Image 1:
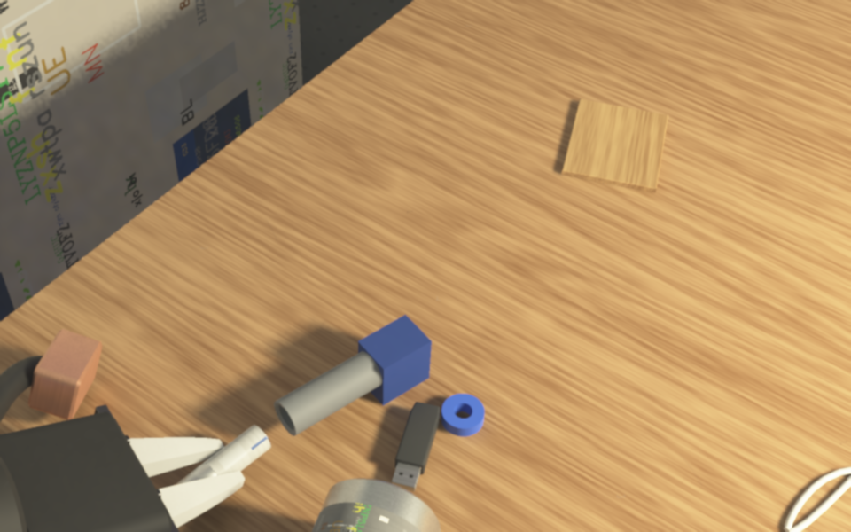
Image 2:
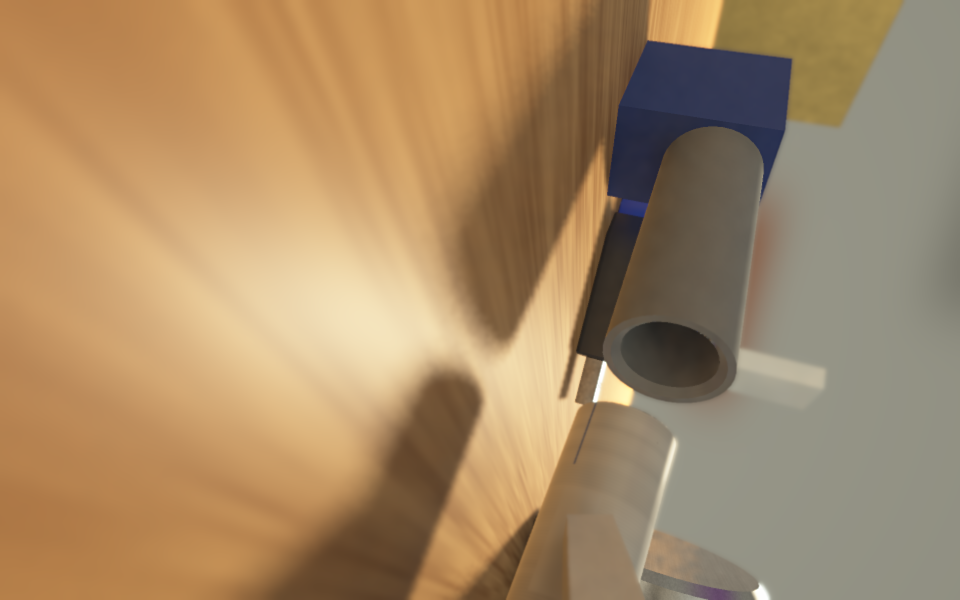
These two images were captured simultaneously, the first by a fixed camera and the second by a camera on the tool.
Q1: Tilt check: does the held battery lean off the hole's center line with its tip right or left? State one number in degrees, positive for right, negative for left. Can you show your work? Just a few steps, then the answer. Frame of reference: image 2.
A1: Tip at [625, 428]
10 mm back along its center line: [604, 492]
If it were straight, that would be at [609, 489]
The difference has a component of 4.1 px left
At about 7.81 px/mm, that's 4.1 / 7.81 = 0.5 mm
Its back end leans asin(0.5 / 10) = 3° that way, so its tip points right
Final answer: 3
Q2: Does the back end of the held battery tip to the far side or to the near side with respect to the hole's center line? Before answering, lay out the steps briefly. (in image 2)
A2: If it were straight, the held battery would be seen about 56° from end-on
It's seen about 63° from end-on
Its back end leans 63 - 56 = 7° to the far side, so its tip points to the near side
Final answer: Far side
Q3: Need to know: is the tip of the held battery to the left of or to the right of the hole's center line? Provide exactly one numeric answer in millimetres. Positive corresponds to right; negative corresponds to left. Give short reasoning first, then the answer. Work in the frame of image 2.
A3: Tip at [625, 428], hole at [667, 362]
Gap along the axis ≈ 13.8 mm
Pushed straight in, it lands at [644, 356]
Its miss has a component of 23.8 px left
Scale that way ≈ 6.72 px/mm
Offset = 23.8 / 6.72 = 3.5 mm
Final answer: -3.5
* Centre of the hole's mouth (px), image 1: [284, 418]
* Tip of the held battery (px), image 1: [262, 436]
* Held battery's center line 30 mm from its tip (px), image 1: [214, 473]
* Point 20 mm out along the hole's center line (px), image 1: [251, 438]
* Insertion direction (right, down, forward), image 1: [0.79, -0.44, 0.43]
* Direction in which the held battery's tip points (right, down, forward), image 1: [0.71, -0.53, 0.45]
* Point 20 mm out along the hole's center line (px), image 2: [642, 473]
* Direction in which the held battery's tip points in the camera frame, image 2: [0.39, -0.75, 0.54]
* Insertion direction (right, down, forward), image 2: [0.35, -0.69, 0.64]
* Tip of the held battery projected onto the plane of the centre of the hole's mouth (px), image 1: [285, 422]
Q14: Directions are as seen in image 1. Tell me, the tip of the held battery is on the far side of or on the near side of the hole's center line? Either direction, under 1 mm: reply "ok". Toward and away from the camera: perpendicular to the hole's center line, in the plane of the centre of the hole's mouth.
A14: Far side
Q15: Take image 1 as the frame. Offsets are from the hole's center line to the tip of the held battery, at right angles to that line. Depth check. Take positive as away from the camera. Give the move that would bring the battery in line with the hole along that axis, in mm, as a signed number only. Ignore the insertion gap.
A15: -3.0
